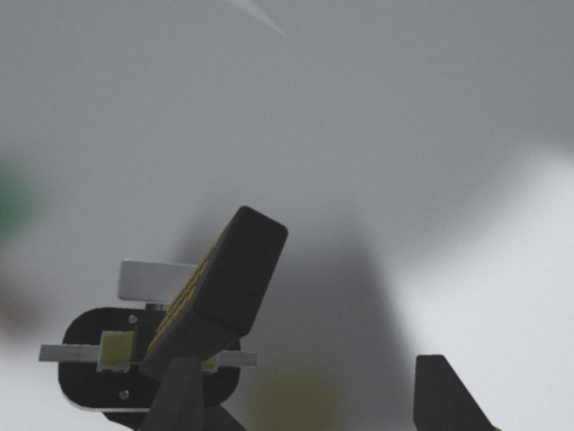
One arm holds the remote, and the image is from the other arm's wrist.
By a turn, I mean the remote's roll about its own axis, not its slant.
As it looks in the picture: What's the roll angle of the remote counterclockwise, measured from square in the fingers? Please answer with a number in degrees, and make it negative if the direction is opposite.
-22
